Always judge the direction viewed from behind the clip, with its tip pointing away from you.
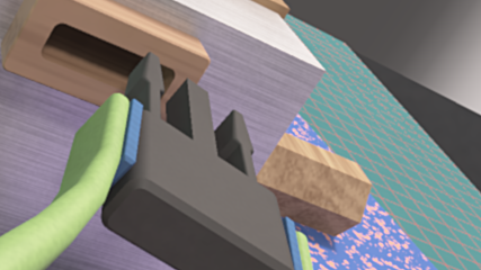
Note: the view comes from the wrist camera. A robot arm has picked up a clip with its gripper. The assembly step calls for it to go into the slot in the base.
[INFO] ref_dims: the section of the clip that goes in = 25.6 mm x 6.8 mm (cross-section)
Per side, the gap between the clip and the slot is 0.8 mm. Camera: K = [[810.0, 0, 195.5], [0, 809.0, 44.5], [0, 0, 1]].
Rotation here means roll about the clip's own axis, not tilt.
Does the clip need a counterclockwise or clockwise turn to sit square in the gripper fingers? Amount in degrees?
clockwise, 3.3°

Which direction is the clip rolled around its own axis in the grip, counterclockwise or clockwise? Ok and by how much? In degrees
counterclockwise, 3.3°
